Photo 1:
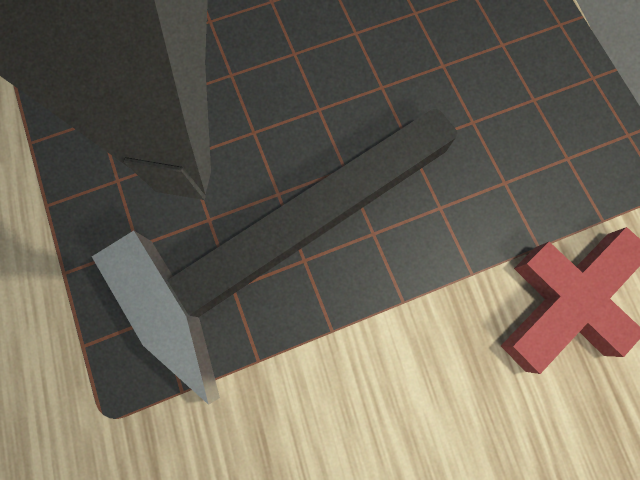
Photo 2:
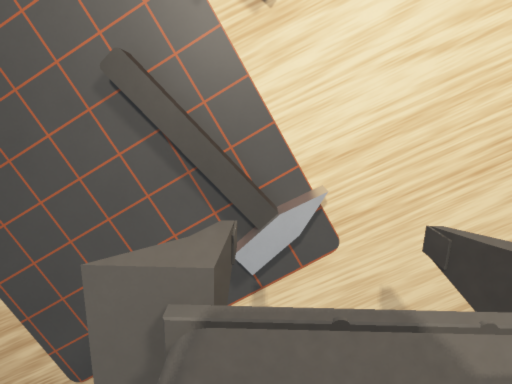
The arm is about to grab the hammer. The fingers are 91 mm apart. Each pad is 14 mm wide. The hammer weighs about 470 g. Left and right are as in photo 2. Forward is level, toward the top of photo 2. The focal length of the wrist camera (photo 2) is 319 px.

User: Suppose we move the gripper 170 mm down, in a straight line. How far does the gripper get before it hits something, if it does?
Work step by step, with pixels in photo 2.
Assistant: Path of the gripper's tip: [330, 235] to [292, 173]
Height above the table: 146 mm to -24 mm
After 127 mm, a finger hits the hammer at [244, 188].
Answer: About 127 mm

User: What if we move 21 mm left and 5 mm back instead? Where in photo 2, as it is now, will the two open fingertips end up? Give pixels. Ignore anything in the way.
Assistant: [195, 243] and [380, 248]

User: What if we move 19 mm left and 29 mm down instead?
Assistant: [207, 215] and [365, 219]

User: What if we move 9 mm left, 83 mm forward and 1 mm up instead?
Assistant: [212, 49] and [427, 55]

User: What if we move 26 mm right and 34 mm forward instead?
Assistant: [293, 164] and [489, 169]
